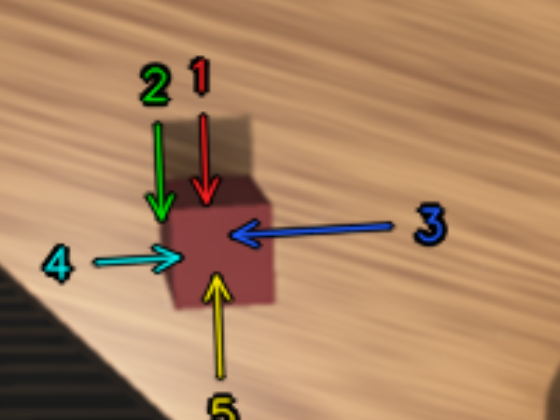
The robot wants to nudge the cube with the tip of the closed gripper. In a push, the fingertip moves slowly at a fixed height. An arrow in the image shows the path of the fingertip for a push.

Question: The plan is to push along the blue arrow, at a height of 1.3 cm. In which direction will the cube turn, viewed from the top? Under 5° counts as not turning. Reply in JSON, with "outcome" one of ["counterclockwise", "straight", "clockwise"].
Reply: {"outcome": "straight"}
